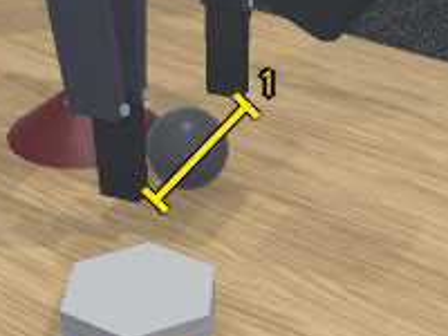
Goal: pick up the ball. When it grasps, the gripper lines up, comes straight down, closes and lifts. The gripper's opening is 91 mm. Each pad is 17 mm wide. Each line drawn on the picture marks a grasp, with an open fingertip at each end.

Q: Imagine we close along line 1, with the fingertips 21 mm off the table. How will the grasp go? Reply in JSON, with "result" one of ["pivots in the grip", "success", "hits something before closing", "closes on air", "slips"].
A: {"result": "success"}
